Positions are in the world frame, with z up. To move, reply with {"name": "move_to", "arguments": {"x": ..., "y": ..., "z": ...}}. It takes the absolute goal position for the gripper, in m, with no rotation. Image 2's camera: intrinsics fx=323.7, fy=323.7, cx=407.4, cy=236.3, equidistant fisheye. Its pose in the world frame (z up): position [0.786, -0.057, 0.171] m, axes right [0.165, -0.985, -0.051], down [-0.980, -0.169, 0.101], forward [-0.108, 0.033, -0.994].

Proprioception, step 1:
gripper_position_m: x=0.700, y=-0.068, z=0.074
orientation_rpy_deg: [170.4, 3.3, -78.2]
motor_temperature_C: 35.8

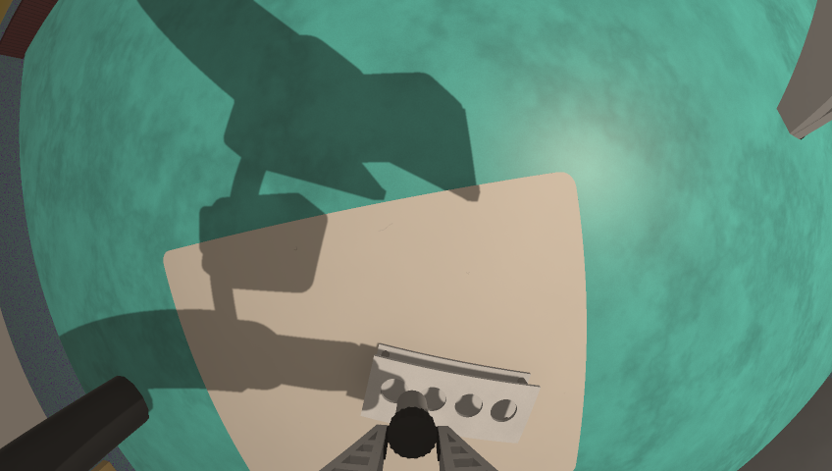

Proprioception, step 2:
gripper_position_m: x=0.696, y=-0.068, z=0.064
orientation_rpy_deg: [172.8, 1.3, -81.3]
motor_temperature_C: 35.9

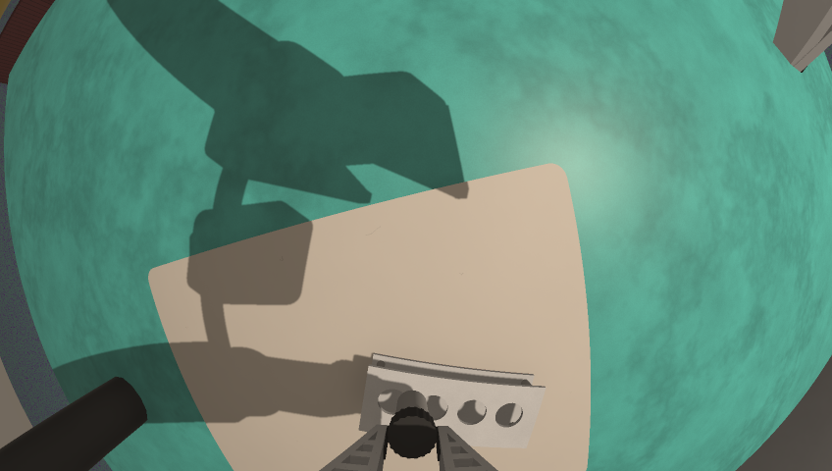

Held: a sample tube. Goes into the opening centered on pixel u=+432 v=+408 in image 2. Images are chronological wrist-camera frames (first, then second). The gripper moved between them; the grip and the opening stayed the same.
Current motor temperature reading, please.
35.9 C
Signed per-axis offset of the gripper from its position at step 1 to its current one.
x=-0.004, y=0.000, z=-0.010
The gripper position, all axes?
x=0.696, y=-0.068, z=0.064
